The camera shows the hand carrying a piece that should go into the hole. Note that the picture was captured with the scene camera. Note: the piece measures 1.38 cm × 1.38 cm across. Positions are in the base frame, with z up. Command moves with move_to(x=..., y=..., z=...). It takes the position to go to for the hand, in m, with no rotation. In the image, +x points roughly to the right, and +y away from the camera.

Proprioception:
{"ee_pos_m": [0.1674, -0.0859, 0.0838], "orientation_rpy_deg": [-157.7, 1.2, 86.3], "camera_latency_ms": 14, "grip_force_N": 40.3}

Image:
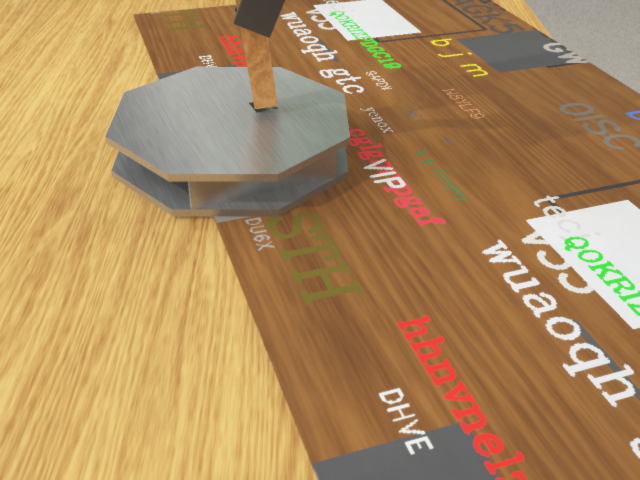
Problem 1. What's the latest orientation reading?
[-157.7, 1.2, 86.3]
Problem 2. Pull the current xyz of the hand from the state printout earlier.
[0.1674, -0.0859, 0.0838]
